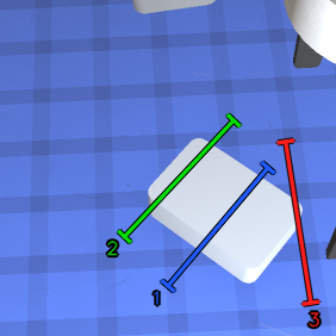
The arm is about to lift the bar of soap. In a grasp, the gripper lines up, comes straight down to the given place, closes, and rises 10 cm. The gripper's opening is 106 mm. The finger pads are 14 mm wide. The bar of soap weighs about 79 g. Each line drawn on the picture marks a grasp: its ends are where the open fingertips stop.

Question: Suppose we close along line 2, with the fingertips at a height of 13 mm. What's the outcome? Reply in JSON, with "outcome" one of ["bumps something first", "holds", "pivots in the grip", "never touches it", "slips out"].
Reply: {"outcome": "holds"}
